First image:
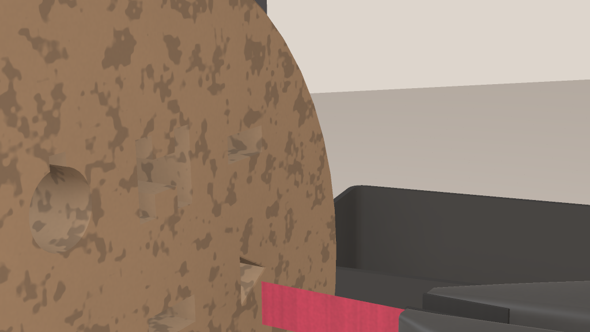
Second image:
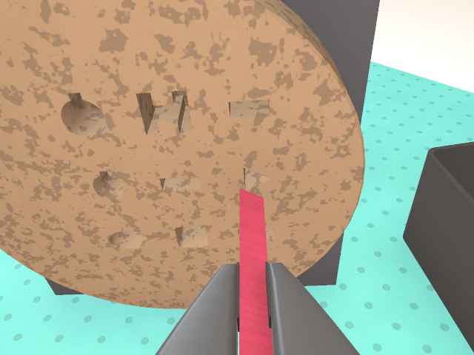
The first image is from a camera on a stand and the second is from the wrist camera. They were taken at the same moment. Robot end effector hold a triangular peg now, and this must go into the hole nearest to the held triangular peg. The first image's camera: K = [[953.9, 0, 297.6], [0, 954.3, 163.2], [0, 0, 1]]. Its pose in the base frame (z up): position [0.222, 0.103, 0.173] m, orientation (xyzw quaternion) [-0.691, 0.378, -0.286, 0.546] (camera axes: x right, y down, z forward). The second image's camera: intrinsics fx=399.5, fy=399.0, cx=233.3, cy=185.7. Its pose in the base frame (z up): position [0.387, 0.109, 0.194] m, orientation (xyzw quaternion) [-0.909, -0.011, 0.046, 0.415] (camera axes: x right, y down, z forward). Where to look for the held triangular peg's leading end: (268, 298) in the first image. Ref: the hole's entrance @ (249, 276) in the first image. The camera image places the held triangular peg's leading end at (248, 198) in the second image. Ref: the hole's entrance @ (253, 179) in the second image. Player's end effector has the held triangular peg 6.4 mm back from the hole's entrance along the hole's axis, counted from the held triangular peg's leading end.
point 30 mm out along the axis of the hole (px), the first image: (371, 301)
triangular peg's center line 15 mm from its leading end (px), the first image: (329, 311)
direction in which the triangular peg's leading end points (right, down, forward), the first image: [-0.86, -0.10, 0.50]
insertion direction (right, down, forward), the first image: [-0.86, -0.11, 0.50]
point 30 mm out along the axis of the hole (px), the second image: (256, 241)
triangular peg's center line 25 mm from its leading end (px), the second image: (249, 251)
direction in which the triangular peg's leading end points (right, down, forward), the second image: [0.01, -0.65, 0.76]
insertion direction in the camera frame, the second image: [0.01, -0.65, 0.76]
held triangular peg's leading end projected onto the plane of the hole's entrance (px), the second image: (247, 186)
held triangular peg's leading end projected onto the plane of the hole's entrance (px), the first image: (244, 293)
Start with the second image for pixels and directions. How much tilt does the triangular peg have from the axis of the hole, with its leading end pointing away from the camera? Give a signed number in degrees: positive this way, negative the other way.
0
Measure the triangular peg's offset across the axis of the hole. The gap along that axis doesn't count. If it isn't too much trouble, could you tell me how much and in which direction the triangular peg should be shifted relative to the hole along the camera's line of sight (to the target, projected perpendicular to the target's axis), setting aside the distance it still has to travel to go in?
3.2 mm toward the camera
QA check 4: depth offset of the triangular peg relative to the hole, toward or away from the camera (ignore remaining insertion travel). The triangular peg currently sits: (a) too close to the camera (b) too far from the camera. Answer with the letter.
b
